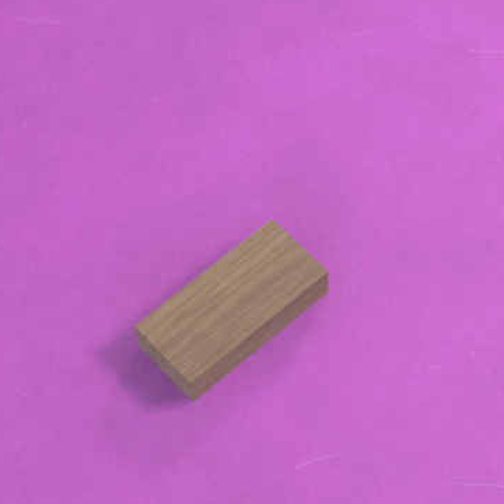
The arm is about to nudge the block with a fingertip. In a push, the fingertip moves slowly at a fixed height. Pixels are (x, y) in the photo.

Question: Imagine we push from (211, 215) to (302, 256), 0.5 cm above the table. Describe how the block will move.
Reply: It slides, and turns clockwise by about 30° (seen from above).

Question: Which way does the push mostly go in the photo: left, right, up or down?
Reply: right
